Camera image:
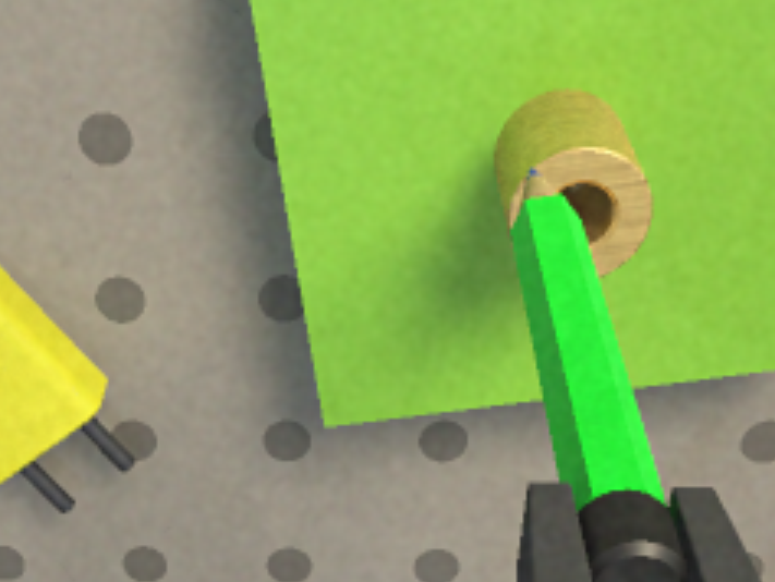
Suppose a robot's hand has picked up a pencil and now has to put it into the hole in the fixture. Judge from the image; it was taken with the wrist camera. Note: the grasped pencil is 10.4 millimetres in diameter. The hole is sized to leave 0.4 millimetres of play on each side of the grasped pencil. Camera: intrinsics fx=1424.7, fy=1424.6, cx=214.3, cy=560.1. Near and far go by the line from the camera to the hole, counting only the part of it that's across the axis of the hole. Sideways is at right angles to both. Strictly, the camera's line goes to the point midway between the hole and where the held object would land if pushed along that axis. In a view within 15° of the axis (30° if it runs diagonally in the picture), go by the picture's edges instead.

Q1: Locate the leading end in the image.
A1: (531, 171)

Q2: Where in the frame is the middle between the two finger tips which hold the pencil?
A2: (613, 530)

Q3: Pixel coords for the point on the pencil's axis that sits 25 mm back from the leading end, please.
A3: (547, 234)

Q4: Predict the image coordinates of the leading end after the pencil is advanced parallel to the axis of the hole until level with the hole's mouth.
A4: (529, 163)

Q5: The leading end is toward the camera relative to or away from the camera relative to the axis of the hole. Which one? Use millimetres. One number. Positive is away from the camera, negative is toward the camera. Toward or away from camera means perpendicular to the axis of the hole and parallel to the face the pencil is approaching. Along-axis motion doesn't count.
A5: -12

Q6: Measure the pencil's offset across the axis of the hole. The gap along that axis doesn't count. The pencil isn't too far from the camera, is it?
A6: No, it isn't.
